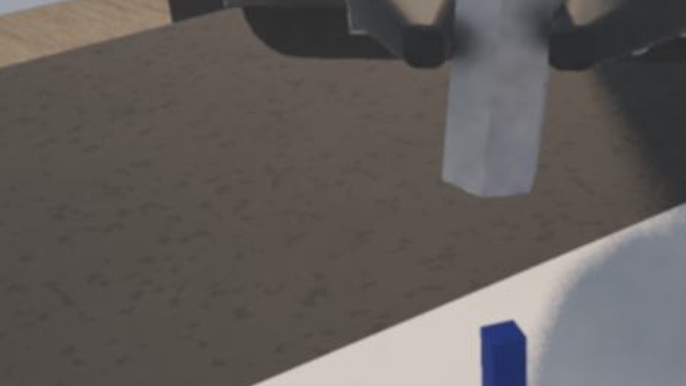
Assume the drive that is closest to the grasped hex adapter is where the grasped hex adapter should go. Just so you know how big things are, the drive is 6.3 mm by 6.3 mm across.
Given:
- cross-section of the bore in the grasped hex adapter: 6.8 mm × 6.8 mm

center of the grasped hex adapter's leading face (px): x=489, y=176
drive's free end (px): x=503, y=332
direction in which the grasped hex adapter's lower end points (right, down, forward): [-0.04, 0.83, 0.56]
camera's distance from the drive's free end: 16.4 cm
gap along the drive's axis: 30.1 mm
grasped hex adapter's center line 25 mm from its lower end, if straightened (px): x=486, y=9
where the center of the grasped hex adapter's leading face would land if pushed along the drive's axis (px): x=492, y=341
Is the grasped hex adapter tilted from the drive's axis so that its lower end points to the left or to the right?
left
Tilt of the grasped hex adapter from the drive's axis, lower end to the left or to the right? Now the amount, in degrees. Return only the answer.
left, 7 degrees
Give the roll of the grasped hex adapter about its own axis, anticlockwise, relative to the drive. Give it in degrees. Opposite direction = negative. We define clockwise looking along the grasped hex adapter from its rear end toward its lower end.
-31
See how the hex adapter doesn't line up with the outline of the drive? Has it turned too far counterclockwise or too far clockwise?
clockwise
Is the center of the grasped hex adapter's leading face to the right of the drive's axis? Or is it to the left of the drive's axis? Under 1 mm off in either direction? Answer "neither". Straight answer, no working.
left
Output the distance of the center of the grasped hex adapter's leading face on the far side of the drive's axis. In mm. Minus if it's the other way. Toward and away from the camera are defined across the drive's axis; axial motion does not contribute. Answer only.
-2.8
